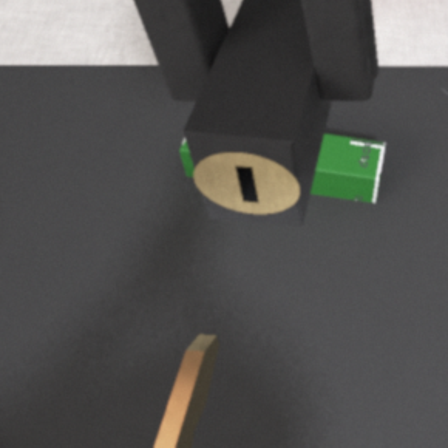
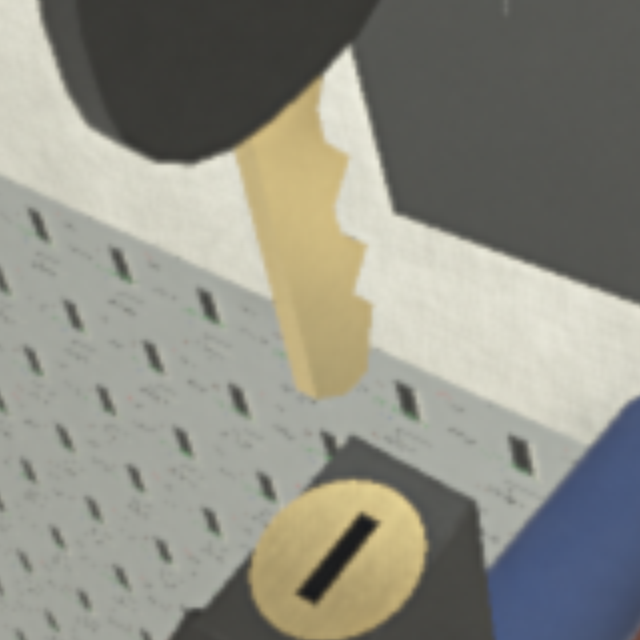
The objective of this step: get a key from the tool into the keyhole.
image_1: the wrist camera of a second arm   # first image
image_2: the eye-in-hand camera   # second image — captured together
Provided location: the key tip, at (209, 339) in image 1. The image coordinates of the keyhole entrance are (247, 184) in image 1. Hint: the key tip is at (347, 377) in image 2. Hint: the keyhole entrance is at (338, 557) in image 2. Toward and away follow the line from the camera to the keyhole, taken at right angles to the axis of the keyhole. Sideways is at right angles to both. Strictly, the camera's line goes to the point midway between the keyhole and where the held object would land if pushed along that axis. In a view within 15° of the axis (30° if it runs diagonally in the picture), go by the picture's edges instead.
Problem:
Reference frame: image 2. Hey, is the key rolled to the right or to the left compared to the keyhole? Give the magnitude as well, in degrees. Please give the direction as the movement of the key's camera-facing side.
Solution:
0 degrees

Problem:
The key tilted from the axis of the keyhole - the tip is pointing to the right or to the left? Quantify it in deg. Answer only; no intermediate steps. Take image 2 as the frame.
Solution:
Right, 1 degree

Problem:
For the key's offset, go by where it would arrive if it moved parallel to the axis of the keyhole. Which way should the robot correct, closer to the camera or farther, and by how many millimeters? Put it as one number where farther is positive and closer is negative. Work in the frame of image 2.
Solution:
-3 mm

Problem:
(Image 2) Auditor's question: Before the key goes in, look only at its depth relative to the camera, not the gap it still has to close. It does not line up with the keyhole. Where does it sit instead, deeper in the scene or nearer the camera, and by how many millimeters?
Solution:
Deeper in the scene, 3 mm
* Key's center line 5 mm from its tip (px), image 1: (195, 383)
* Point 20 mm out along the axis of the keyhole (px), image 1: (200, 329)
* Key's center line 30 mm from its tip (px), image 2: (286, 106)
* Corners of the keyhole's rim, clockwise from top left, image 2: (360, 511), (381, 522), (315, 607), (294, 594)
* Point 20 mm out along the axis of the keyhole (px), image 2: (306, 417)
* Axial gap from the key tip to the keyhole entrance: 19 mm
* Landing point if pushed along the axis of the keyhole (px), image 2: (374, 512)
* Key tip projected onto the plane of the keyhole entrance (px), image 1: (251, 204)
